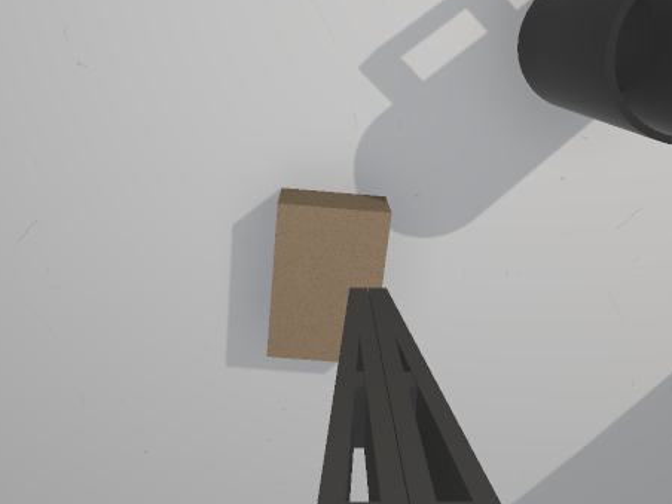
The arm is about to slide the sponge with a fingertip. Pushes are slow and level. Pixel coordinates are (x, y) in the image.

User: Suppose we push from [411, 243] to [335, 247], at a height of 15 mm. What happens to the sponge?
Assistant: It slides, and turns counterclockwise by about 20° (seen from above).
